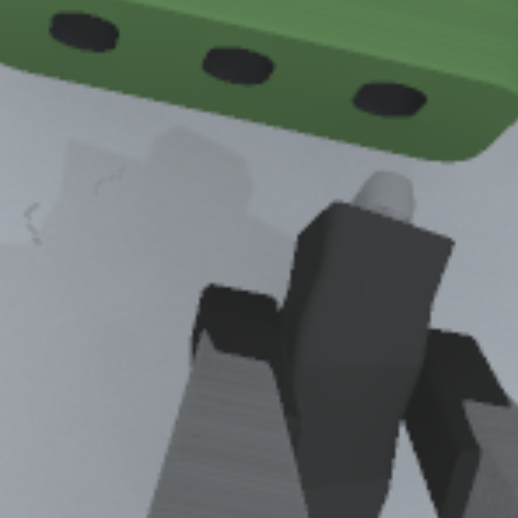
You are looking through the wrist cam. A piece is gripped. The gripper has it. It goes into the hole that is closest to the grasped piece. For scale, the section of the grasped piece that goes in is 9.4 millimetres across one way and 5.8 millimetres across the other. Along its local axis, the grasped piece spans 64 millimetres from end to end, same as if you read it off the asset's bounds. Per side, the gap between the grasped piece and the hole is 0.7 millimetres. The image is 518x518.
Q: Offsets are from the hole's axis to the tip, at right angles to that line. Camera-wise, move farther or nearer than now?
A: Nearer

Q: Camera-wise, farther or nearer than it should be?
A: Farther

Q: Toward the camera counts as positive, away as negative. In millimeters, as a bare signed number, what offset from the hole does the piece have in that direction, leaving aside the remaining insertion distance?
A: -2

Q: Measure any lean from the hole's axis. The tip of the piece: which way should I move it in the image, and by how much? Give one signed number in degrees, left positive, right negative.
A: 6°

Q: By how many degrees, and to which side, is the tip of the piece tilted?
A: 6° to the right

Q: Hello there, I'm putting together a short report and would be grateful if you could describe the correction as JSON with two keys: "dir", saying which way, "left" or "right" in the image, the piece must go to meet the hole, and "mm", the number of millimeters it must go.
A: {"dir": "left", "mm": 1}
